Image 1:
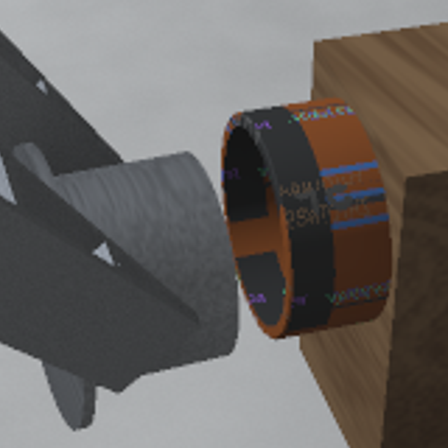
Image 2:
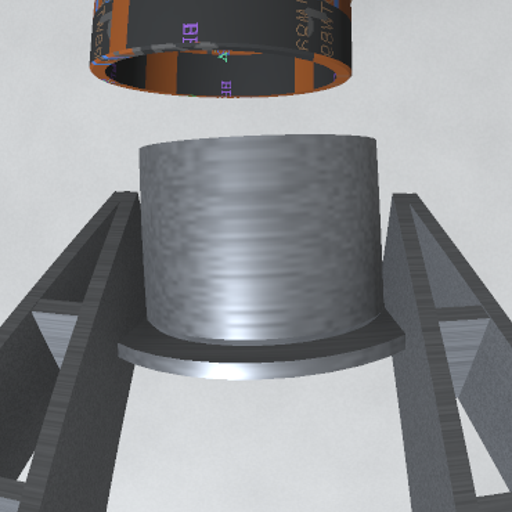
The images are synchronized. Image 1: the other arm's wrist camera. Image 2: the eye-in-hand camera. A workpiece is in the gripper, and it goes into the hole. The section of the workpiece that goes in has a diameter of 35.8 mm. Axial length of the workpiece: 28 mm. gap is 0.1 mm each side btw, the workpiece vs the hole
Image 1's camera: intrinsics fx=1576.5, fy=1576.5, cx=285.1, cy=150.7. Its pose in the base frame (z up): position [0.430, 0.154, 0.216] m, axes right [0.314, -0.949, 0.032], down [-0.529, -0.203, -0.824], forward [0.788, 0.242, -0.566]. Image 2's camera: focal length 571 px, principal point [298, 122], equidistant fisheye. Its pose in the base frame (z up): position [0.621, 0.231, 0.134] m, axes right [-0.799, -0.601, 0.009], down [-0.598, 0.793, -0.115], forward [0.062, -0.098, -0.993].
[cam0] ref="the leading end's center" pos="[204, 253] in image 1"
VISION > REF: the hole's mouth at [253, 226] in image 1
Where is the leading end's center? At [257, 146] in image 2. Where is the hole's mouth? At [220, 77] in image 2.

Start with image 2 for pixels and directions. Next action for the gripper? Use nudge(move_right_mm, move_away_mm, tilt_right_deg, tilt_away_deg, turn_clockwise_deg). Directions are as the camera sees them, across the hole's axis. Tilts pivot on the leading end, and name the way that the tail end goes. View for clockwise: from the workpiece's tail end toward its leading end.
nudge(-5.8, 1.2, -3, 0, 0)
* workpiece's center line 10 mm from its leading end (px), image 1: [148, 265]
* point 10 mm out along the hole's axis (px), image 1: [198, 235]
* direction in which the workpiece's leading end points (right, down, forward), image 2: [-0.05, -0.99, 0.12]
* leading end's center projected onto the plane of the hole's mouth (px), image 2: [258, 77]
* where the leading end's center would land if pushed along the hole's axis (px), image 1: [263, 243]
